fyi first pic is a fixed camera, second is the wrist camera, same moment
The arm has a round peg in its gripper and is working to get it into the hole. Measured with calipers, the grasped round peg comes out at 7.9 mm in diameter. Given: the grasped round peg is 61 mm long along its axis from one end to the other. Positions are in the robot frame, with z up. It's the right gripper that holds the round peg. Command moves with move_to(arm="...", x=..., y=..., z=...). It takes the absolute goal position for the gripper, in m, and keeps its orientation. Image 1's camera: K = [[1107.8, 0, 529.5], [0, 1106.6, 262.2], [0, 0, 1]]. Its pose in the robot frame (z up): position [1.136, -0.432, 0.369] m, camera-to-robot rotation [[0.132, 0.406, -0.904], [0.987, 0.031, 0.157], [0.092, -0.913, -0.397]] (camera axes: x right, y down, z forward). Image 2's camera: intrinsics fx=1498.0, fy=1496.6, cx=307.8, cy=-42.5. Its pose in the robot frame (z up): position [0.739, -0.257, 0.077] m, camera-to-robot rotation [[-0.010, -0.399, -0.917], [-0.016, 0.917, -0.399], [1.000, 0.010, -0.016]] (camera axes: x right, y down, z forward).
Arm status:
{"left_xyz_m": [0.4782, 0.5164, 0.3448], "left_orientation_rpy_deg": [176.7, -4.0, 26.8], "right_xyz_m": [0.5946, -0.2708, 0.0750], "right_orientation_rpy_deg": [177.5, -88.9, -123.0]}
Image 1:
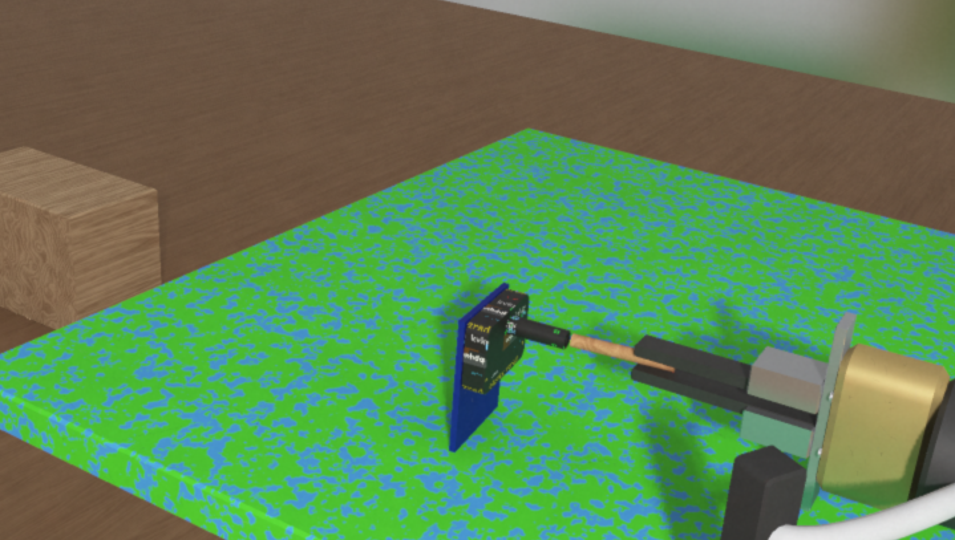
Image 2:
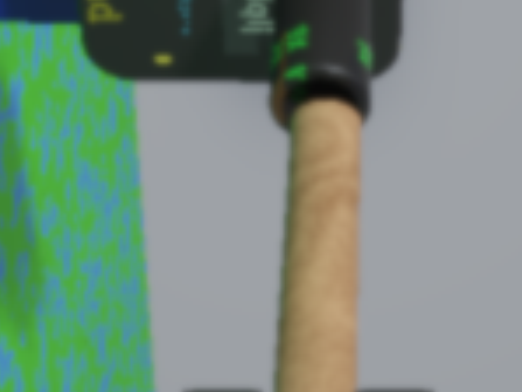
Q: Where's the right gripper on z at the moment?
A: 0.0750
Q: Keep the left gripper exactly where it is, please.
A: move_to(arm="left", x=0.4782, y=0.5164, z=0.3448)
